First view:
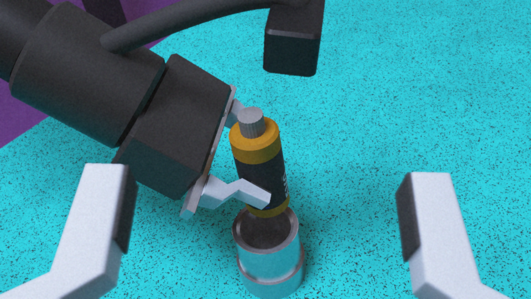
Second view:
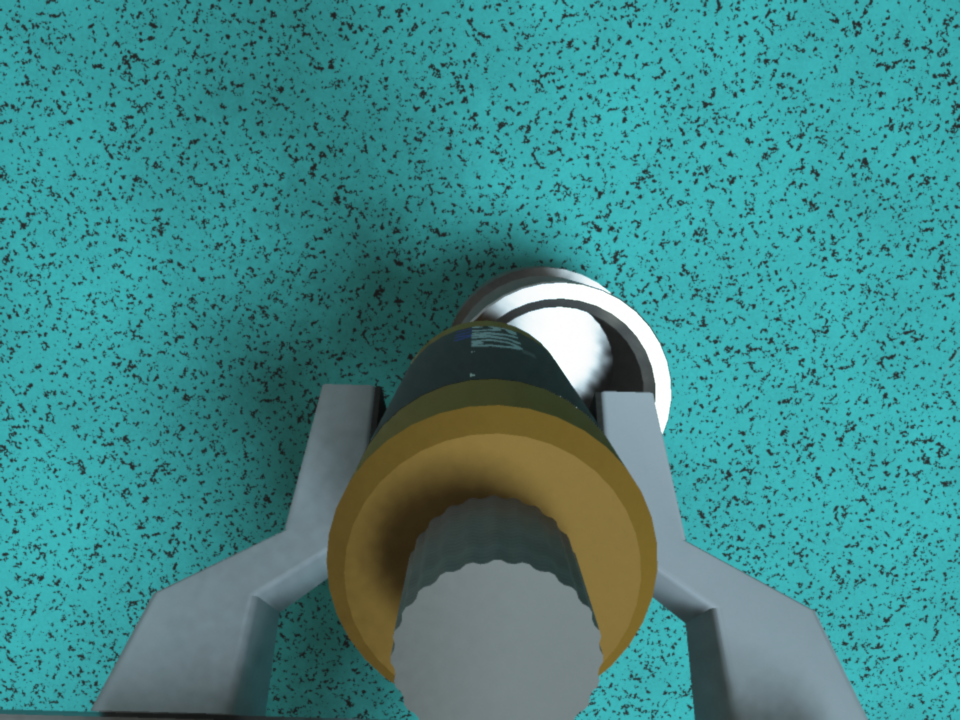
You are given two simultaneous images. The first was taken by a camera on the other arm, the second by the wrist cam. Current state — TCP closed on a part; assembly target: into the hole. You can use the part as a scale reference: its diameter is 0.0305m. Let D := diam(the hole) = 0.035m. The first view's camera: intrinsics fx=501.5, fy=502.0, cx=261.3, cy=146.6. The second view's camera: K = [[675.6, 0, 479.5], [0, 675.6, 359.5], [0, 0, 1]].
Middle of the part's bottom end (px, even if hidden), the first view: [267, 201]
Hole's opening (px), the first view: [264, 225]
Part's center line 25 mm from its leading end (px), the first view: [262, 177]
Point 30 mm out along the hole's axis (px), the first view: [259, 196]
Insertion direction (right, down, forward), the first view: [0.12, 0.72, 0.69]
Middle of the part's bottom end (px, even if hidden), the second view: [484, 400]
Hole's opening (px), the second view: [557, 396]
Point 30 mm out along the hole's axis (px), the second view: [579, 437]
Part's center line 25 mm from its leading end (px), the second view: [486, 439]
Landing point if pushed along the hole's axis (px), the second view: [483, 392]
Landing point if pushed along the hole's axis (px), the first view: [269, 208]

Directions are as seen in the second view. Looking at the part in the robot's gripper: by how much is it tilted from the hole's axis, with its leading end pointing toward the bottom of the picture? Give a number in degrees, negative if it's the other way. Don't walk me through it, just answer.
-1

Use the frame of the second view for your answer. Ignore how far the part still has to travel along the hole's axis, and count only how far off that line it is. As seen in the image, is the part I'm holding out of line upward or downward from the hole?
upward

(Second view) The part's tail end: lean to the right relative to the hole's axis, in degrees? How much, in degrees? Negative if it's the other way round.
0
